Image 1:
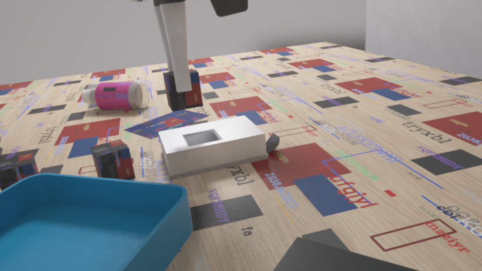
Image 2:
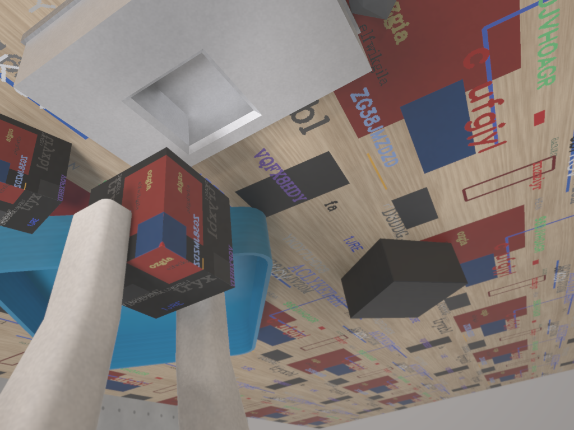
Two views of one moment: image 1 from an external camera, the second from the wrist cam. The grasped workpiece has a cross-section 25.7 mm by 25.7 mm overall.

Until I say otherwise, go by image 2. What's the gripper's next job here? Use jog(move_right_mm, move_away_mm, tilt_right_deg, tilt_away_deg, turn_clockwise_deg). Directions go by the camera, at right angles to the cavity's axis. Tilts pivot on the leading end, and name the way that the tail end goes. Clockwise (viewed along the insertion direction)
jog(9.5, -4.0, 2, 2, 0)
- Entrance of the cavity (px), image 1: (201, 137)
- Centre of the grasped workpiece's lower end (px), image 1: (185, 105)
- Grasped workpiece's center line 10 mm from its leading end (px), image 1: (183, 94)
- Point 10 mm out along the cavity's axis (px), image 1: (200, 126)
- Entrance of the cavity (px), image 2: (195, 108)
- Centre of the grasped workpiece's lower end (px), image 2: (163, 193)
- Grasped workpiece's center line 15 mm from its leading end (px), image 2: (160, 239)
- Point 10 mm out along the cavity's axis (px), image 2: (196, 131)
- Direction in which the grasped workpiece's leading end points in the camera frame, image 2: [-0.13, -0.80, 0.59]
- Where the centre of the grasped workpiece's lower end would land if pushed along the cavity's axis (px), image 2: (163, 117)
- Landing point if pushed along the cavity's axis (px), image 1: (190, 138)
